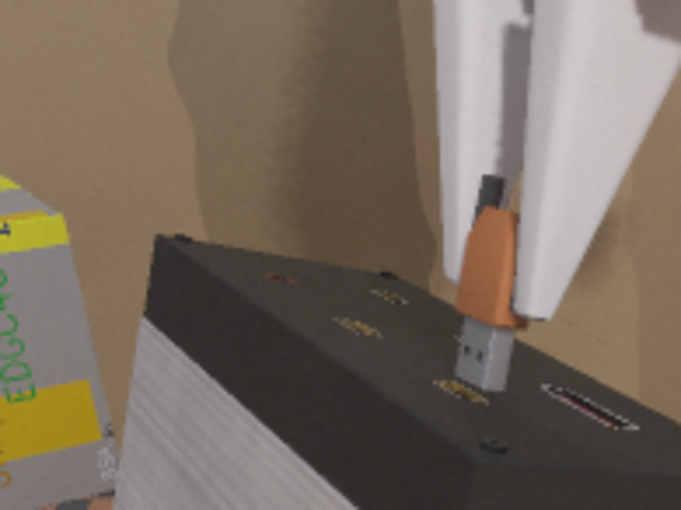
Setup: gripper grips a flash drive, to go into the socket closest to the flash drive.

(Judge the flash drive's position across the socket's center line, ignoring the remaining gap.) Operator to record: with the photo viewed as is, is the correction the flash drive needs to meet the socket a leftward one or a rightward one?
Leftward
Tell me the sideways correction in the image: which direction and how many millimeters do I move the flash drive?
Left, 3 mm
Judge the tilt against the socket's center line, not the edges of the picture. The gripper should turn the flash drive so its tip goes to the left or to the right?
So the tip goes to the left.
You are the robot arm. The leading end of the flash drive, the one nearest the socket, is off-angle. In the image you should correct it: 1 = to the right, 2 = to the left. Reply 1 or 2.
2
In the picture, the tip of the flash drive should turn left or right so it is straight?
left
